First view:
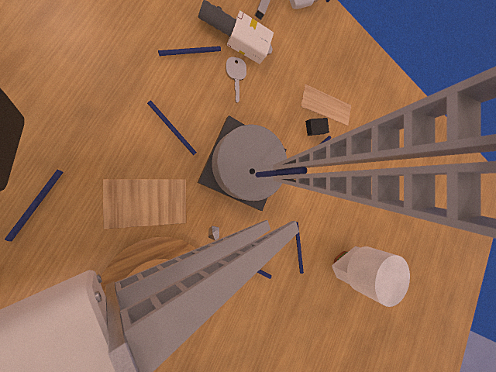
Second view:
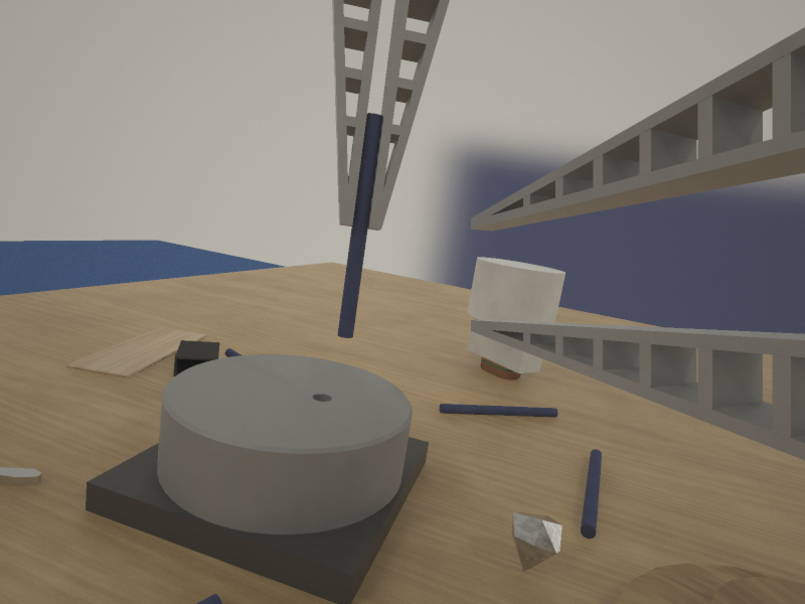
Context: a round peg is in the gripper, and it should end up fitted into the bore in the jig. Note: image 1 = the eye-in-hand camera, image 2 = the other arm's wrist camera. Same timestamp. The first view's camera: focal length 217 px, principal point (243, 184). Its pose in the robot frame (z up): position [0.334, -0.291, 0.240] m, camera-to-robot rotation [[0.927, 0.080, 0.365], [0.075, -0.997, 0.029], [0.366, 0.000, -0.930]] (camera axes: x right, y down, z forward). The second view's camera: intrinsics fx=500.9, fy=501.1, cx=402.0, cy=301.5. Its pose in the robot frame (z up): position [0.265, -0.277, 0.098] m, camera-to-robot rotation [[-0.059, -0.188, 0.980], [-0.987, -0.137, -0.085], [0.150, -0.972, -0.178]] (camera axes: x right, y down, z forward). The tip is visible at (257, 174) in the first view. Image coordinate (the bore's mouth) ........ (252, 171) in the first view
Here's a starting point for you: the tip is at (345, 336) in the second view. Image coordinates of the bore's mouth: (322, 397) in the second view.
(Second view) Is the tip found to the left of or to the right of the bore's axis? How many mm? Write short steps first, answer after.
Tip at (345, 336), bore at (322, 397)
Gap along the axis ≈ 22.9 mm
Pushed straight in, it lands at (336, 404)
Its miss has a component of 14.6 px right
Scale that way ≈ 3.08 px/mm
Offset = 14.6 / 3.08 = 4.7 mm
Answer: 4.7 mm right
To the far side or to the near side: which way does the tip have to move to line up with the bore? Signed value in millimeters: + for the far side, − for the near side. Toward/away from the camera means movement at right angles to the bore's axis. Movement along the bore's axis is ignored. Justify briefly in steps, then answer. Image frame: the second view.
The second view: tip at (345, 336), bore at (322, 397)
The first view: tip at (257, 174), bore at (252, 171)
Let g be the gap along the axis, d the offset away from the second view's camera, and s the offset to the right in the second view
s ≈ 4.7 mm
In the second view it looks 19.6 mm out along the axis: 0.93 g + 0.38 d - 0.01 s = 19.6
In the first view it looks 4.7 mm out along the axis: 0.41 g + 0.9 d - 0.18 s = 4.7
Solving: g = 22.9 mm, d = -4.3 mm
Answer: 4.3
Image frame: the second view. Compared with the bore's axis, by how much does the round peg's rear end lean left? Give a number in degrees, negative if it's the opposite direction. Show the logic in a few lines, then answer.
Tip at (345, 336)
50 mm back along its center line: (366, 175)
If it were straight, that would be at (367, 174)
The difference has a component of 0.1 px left
At about 3.36 px/mm, that's 0.1 / 3.36 = 0.0 mm
Its rear end leans asin(0.0 / 50) = 0° that way
Answer: 0
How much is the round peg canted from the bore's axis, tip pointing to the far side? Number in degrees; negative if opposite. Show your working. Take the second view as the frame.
If it were straight, the round peg would be seen about 75° from end-on
It's seen about 76° from end-on
Its rear end leans 76 - 75 = 1° to the far side, so its tip points to the near side
Answer: -1
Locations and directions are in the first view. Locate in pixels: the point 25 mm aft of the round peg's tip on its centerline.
(271, 173)
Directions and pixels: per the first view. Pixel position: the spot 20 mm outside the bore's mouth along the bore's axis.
(260, 170)
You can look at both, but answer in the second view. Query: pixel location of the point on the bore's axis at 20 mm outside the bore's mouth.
(329, 339)
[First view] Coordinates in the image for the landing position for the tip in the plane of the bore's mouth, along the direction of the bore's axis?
(248, 175)
